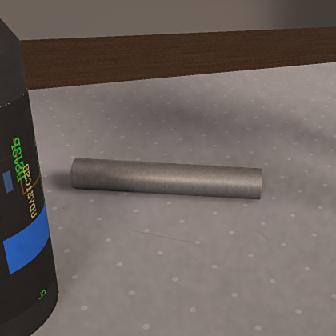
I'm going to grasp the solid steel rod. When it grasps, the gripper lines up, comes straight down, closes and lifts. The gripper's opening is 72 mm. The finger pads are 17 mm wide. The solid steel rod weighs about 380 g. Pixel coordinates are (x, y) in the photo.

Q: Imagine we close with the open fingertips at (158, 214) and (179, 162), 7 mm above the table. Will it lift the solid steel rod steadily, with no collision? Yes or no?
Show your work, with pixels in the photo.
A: Way in: clear.
The fingers overlap it by 15 mm from their tips.
Width at the pads: 22 mm
Once gripped, the pads press on it head-on.
Weight: about 380 g
Center of mass: (168, 178), 1 mm horizontally from the middle of where it's gripped
The pads can hold that.
Answer: Yes
